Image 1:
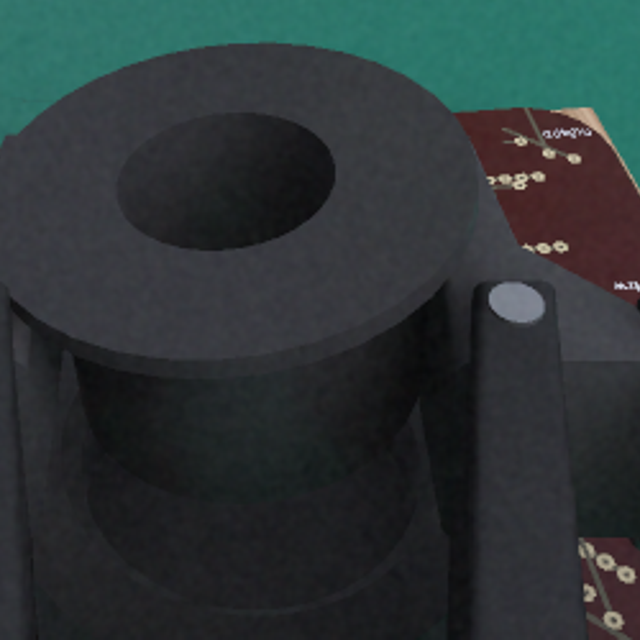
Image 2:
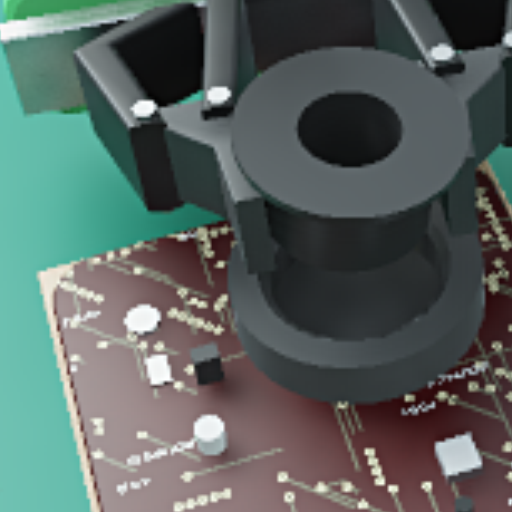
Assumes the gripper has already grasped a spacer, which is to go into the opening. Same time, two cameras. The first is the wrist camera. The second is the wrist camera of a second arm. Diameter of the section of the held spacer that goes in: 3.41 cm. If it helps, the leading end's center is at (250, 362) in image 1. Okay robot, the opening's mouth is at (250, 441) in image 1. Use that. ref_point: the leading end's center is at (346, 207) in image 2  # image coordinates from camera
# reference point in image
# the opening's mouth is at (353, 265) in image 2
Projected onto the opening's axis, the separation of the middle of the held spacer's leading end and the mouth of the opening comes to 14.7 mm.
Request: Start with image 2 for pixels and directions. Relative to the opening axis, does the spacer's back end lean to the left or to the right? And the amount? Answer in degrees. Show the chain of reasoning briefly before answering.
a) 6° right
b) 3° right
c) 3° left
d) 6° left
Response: Leading end at (346, 207)
20 mm back along its center line: (349, 138)
If it were straight, that would be at (337, 137)
The difference has a component of 11.5 px to the right
At about 5.16 px/mm, that's 11.5 / 5.16 = 2.2 mm
Its back end leans asin(2.2 / 20) = 6° that way, so its leading end points to the left
=> a
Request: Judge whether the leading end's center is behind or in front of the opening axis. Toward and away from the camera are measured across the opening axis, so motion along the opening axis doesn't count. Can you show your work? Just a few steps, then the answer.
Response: Image 2: leading end at (346, 207), opening at (353, 265)
Image 1: leading end at (250, 362), opening at (250, 441)
Let g be the gap along the axis, d the offset away from image 2's camera, and s the offset to the right in image 2
s ≈ -0.1 mm
In image 2 it looks 11.9 mm out along the axis: 0.66 g + 0.75 d = 11.9
In image 1 it looks 7.3 mm out along the axis: 0.65 g - 0.76 d + 0.04 s = 7.3
Solving: g = 14.7 mm, d = 2.9 mm
=> behind
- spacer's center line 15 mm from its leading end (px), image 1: (234, 243)
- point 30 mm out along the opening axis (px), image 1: (252, 223)
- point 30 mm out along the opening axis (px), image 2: (341, 165)
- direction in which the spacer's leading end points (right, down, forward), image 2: [0.00, 0.65, 0.76]
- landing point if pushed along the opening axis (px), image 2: (352, 255)
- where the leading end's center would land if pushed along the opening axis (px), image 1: (249, 464)
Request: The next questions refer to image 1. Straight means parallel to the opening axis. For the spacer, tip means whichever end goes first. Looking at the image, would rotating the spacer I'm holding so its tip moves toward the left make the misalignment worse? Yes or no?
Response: No
